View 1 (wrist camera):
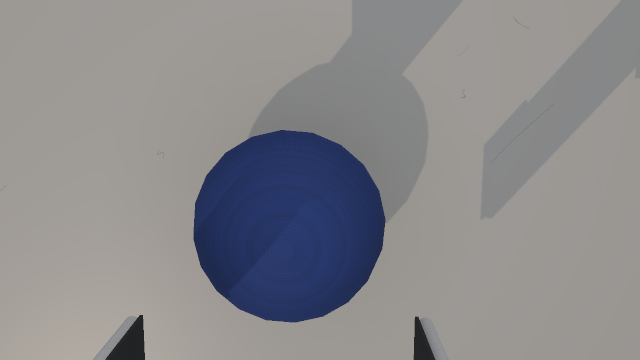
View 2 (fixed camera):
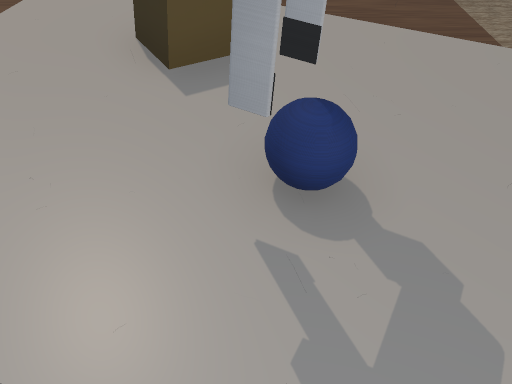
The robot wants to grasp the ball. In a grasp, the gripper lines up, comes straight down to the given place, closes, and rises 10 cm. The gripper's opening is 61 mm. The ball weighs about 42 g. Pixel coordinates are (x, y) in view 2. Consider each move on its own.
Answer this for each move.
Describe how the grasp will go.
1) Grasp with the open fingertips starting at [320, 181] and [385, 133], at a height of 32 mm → A finger catches its edge, and pushes it aside.
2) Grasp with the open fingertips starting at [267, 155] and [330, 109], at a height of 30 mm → It's held firmly, and lifts cleanly.
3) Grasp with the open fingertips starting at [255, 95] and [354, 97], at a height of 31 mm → The fingers miss it, and close on air.
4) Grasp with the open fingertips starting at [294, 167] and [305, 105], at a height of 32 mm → It's held firmly, and lifts cleanly.
